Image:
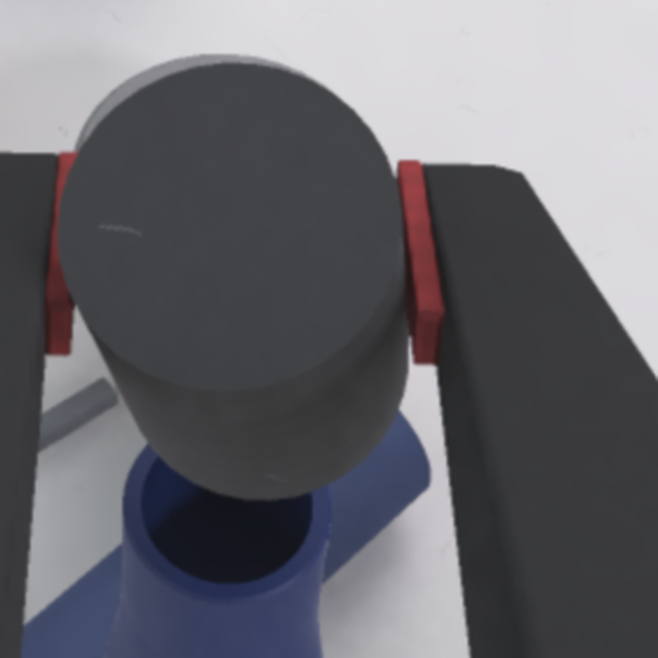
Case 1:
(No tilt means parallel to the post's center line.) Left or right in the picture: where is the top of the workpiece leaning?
Left
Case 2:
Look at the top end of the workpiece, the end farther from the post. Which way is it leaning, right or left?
Left
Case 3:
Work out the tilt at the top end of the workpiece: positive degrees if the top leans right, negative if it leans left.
-6°
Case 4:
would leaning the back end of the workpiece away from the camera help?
yes
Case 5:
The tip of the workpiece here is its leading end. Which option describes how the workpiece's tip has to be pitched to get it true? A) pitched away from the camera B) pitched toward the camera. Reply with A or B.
B
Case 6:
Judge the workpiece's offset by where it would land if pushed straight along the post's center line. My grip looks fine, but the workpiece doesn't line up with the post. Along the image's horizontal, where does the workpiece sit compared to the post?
To the right of it.
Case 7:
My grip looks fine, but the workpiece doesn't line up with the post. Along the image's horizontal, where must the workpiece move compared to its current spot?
To the left of it.
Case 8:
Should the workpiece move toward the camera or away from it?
toward
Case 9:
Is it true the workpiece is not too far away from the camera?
No
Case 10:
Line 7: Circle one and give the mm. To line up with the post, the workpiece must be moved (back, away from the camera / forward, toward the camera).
Forward, toward the camera, 4.8 mm
